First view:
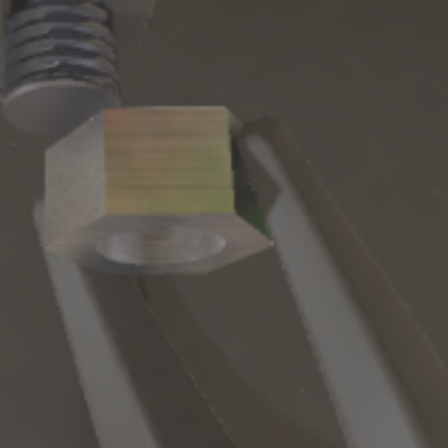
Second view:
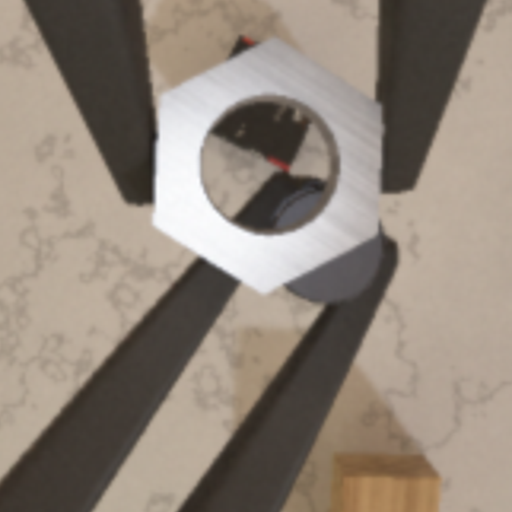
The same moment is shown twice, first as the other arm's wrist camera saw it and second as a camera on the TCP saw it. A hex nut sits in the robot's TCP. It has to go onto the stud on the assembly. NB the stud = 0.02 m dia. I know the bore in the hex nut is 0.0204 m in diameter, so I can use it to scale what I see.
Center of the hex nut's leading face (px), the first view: (157, 149)
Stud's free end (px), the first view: (60, 111)
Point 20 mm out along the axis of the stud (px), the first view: (64, 228)
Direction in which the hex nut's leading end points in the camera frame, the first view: [0.00, -0.89, 0.46]
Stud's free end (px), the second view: (326, 246)
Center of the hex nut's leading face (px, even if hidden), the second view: (265, 165)
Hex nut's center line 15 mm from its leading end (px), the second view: (268, 165)
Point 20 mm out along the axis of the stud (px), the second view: (334, 257)
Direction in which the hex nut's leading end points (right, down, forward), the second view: [-0.05, -0.05, 1.00]
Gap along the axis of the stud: 4.6 mm
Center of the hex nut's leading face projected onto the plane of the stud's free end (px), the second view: (265, 165)
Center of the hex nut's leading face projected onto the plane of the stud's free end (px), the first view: (155, 124)

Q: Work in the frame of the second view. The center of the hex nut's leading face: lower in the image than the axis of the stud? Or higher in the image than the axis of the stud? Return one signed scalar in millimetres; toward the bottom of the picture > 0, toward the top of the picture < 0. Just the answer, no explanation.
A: -13.3

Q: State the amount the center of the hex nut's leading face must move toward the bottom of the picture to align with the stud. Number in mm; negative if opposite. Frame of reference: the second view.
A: 13.3
